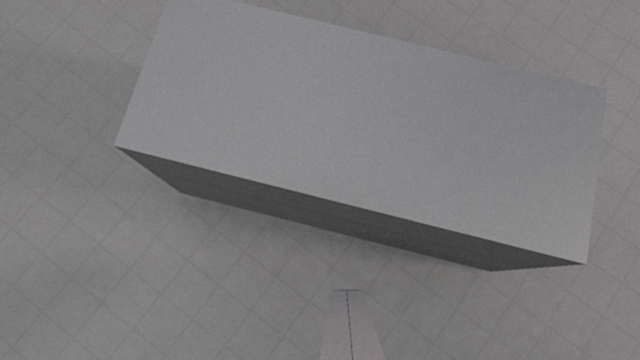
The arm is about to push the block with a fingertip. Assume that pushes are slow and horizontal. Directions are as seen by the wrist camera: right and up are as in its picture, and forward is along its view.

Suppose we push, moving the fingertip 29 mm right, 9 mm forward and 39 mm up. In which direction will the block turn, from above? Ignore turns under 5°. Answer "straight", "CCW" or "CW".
CCW
